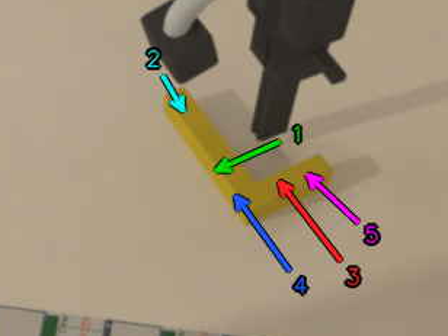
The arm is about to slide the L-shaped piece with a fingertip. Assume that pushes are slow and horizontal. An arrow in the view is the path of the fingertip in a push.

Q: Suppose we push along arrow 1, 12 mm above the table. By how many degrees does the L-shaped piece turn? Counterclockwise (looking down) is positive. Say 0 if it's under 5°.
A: 0
